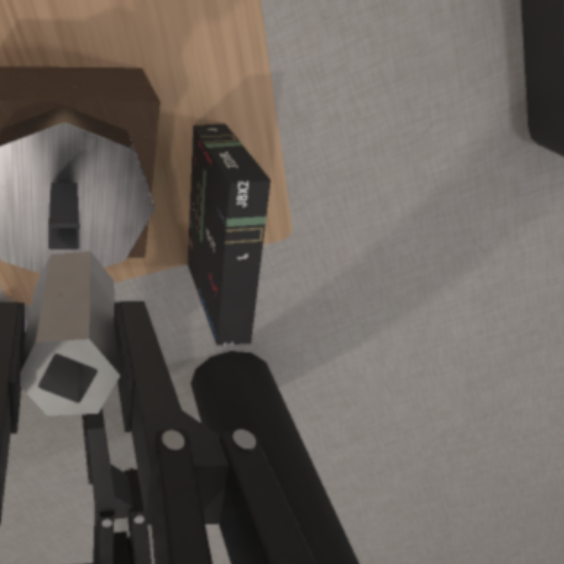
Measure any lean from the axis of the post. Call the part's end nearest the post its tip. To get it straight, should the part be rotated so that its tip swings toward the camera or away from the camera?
Toward the camera
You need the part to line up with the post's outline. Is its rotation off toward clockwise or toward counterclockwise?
It's off toward clockwise.
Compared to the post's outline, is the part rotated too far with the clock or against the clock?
with
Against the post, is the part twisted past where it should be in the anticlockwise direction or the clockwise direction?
clockwise
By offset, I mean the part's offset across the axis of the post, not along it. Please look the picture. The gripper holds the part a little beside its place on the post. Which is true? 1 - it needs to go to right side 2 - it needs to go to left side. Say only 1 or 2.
2
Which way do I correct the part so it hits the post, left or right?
left
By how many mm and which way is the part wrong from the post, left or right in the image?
3.7 mm right
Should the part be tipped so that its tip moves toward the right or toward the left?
Its tip should move toward the left.
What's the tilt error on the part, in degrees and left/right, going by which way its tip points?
3° right
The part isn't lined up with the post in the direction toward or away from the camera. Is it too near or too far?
Too far
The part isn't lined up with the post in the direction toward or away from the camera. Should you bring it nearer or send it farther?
Nearer
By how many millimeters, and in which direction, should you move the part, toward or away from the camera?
5.2 mm toward the camera
